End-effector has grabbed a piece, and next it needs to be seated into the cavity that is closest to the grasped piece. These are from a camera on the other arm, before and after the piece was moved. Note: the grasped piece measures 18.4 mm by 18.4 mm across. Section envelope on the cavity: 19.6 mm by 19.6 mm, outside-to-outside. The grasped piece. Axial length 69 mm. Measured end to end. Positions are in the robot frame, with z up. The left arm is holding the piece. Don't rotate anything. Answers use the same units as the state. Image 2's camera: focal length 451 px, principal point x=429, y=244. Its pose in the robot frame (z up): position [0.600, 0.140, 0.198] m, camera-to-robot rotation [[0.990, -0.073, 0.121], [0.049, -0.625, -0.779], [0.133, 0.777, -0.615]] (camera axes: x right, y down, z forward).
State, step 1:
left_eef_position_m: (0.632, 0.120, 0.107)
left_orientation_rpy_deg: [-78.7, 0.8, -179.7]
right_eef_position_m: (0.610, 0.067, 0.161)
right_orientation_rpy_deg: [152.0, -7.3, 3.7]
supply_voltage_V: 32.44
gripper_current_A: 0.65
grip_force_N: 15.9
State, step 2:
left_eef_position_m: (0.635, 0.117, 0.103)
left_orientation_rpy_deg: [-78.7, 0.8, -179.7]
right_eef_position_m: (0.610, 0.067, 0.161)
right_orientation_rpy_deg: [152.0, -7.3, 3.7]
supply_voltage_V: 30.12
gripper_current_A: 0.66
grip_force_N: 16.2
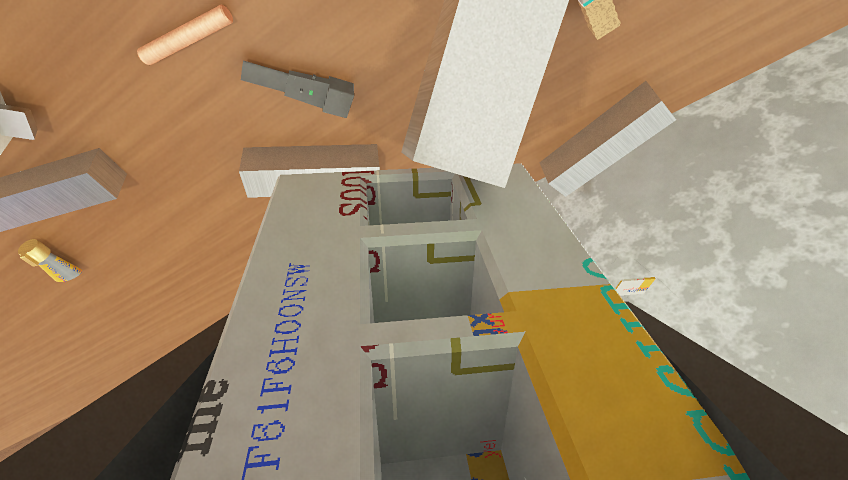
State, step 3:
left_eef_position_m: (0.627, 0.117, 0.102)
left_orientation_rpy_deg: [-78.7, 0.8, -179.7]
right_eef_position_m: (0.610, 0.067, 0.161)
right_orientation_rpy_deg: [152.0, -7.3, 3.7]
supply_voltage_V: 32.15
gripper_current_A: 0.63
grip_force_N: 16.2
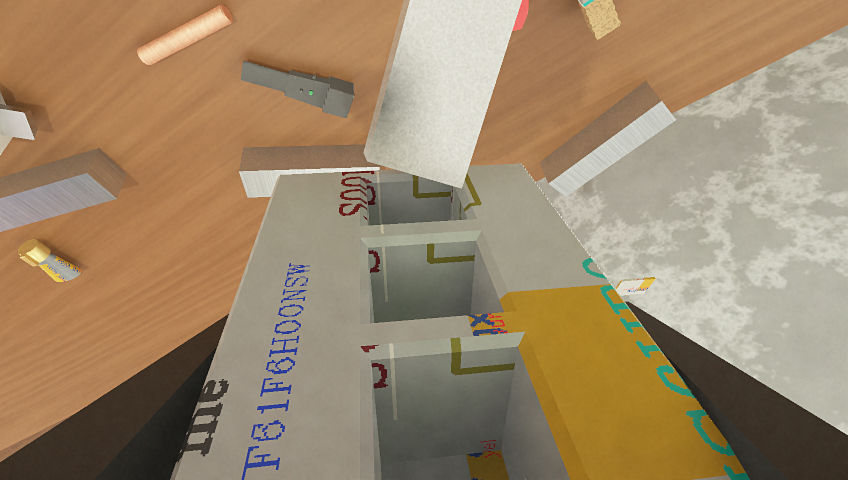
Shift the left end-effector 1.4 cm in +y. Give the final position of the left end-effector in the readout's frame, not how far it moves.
(0.627, 0.131, 0.102)
